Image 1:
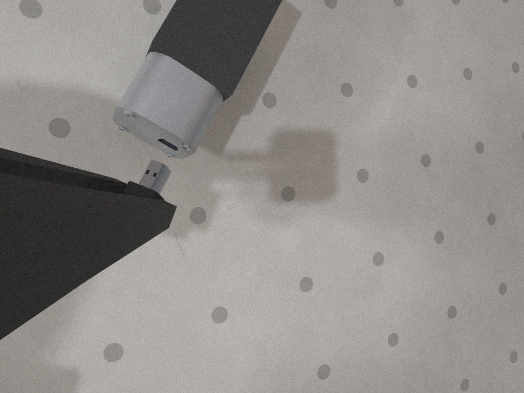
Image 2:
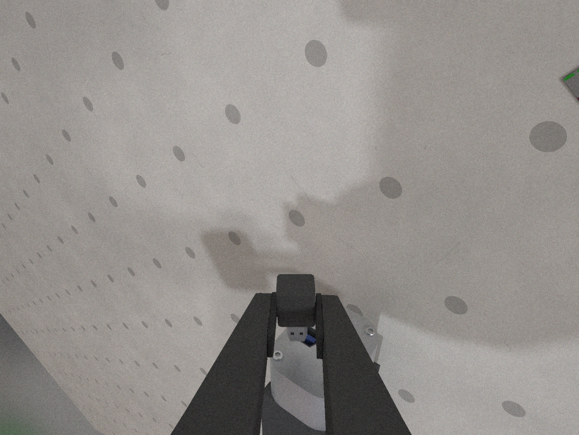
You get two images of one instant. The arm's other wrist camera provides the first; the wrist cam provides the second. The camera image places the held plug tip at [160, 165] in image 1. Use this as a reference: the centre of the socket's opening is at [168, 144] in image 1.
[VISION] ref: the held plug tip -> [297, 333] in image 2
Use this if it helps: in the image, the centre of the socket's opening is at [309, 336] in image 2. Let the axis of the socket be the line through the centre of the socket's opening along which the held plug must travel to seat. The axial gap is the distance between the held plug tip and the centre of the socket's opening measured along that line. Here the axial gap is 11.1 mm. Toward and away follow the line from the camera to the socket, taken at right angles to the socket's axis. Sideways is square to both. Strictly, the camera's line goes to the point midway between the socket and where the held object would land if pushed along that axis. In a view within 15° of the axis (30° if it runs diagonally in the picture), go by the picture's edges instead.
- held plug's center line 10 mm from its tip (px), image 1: [149, 185]
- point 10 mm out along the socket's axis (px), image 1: [157, 163]
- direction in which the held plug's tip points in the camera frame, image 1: [0.39, -0.88, 0.27]
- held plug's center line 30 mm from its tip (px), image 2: [295, 286]
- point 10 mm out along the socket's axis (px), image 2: [309, 321]
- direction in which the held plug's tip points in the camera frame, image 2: [0.04, 0.73, 0.69]
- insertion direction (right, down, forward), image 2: [-0.01, 0.77, 0.64]
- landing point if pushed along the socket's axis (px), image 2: [296, 349]
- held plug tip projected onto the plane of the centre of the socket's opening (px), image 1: [173, 142]
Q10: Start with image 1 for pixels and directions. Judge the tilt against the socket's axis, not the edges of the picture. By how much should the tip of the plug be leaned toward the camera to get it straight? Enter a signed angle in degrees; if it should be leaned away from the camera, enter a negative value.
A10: 4°
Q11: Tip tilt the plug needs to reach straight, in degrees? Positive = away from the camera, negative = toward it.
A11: -4°
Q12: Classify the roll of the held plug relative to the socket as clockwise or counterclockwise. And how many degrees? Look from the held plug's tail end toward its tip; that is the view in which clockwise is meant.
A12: counterclockwise, 34°
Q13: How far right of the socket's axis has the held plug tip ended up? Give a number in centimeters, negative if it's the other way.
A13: 0.13
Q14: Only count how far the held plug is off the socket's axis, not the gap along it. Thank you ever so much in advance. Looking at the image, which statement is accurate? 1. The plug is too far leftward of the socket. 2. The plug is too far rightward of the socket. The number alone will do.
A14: 2
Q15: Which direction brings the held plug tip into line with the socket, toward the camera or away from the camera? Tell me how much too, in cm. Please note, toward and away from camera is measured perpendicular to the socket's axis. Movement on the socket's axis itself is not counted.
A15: away, 0.83 cm
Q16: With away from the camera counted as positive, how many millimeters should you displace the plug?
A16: 8.3 mm
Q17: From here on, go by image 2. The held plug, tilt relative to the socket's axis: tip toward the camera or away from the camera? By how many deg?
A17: away, 4°
